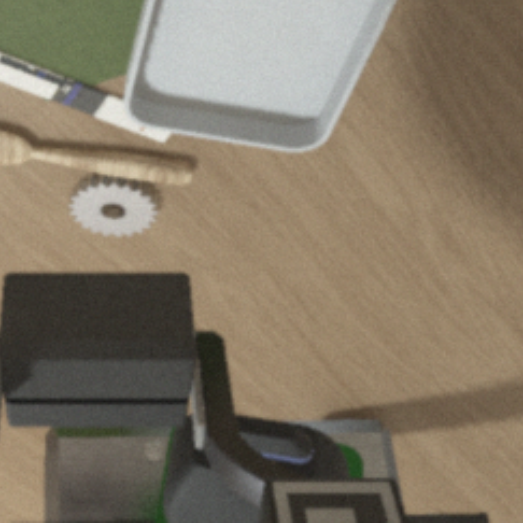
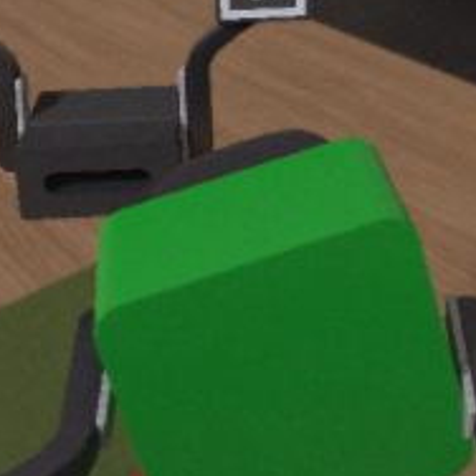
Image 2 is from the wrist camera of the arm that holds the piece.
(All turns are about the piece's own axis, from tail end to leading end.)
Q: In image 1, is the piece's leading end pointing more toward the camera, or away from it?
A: Toward

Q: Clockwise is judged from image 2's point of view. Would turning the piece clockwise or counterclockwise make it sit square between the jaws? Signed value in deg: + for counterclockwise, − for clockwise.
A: -14

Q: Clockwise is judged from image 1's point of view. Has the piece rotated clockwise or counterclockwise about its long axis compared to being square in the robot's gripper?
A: Clockwise

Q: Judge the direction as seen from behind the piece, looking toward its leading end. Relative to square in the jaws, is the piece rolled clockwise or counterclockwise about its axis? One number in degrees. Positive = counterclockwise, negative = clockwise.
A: +14
